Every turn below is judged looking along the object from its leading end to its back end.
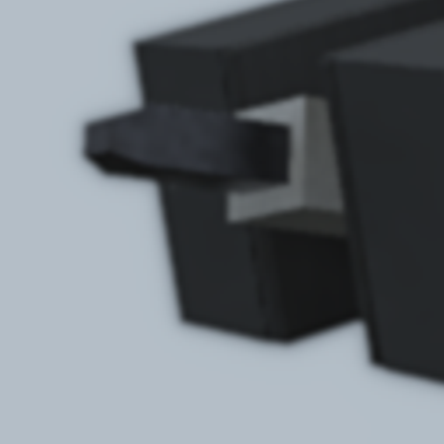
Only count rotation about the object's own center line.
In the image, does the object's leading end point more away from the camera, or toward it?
toward
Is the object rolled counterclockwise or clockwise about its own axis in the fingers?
counterclockwise
